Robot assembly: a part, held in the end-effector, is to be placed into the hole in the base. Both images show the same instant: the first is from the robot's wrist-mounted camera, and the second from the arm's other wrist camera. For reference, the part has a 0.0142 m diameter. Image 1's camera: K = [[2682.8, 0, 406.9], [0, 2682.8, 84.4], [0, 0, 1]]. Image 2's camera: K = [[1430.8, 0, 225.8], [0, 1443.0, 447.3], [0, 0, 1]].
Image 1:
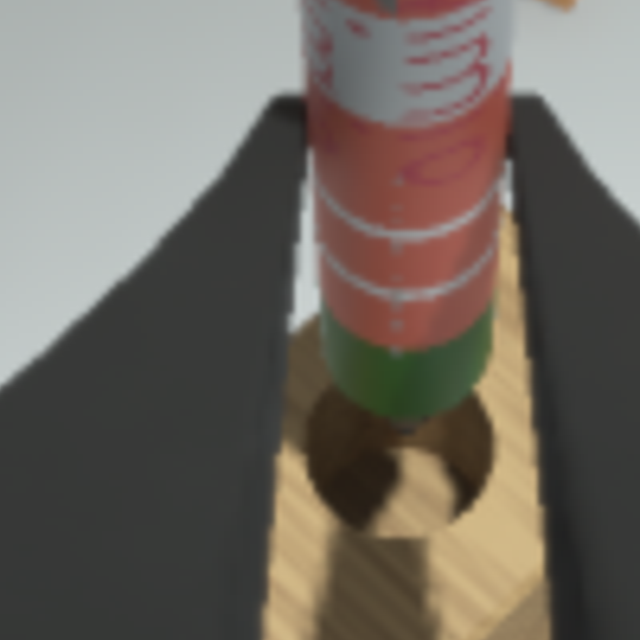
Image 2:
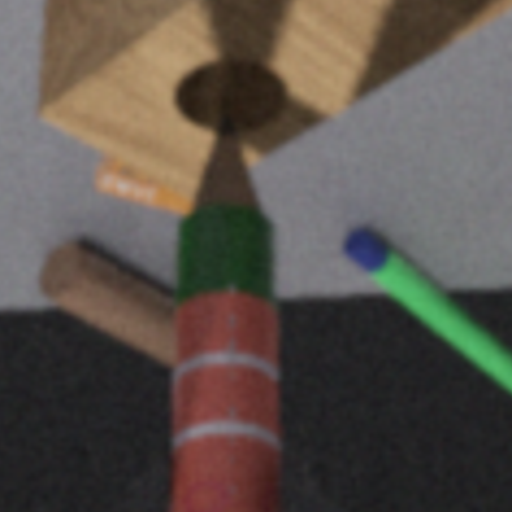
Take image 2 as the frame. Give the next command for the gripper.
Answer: It's lined up and straight, so guide it straight in.

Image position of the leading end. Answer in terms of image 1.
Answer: (407, 428)

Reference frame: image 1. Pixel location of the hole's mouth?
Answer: (399, 445)

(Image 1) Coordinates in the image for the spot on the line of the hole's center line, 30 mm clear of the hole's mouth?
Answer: (398, 310)

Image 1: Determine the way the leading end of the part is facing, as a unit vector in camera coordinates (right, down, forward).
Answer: [0.00, 0.49, 0.87]

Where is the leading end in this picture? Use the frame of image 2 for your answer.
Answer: (226, 117)

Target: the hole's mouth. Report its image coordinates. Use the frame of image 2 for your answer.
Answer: (231, 97)

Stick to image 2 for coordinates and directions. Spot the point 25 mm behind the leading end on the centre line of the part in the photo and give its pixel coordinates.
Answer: (226, 262)

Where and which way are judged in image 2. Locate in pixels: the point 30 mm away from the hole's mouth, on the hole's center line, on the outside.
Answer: (231, 270)

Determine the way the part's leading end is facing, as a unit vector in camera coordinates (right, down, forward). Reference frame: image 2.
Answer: [0.00, -0.91, 0.42]

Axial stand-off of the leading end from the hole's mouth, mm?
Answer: 3.4 mm

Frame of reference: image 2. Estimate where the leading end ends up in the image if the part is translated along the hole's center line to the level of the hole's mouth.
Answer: (226, 99)

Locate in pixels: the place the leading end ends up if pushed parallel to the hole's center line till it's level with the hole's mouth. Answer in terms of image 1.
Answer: (407, 442)

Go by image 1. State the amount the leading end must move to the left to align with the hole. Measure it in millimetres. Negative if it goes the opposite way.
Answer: 0.8
